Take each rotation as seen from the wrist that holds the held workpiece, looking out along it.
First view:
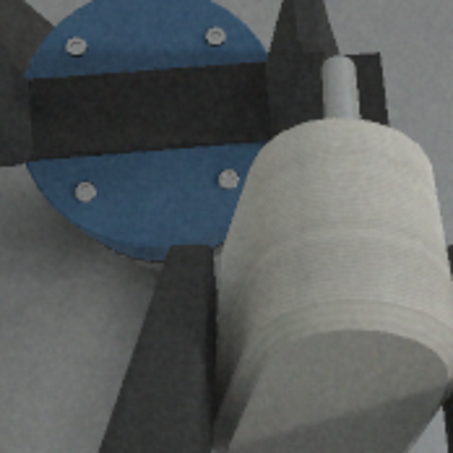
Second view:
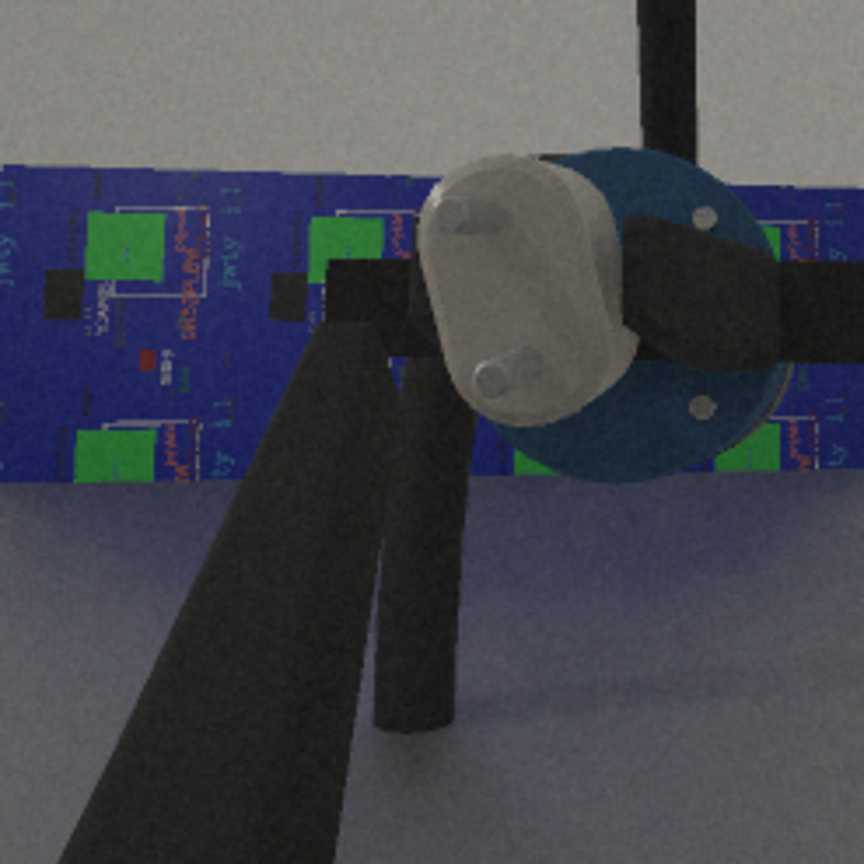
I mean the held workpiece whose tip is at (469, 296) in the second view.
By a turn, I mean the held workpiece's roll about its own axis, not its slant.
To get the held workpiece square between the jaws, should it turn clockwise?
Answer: no
